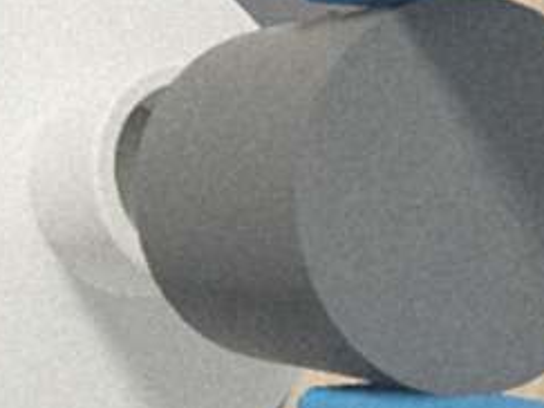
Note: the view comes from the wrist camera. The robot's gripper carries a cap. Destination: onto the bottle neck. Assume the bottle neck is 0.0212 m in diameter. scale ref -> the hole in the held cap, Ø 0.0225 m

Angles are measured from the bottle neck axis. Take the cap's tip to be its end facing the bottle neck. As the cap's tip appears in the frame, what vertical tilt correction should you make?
Tip tilted down
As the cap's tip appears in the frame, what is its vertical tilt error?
Tip tilted up
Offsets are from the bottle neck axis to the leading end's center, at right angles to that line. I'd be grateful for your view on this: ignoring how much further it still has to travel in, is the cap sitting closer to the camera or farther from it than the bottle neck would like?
closer
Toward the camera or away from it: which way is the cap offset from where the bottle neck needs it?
Toward
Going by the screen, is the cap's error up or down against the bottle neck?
The error is down on the screen.
